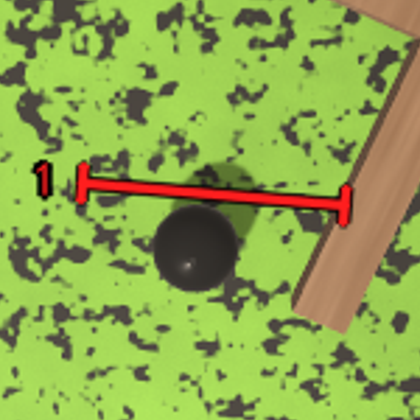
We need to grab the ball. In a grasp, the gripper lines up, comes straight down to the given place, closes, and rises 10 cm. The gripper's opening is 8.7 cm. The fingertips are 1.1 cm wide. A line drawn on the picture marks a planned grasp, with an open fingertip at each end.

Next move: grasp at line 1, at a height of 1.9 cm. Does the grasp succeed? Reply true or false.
false
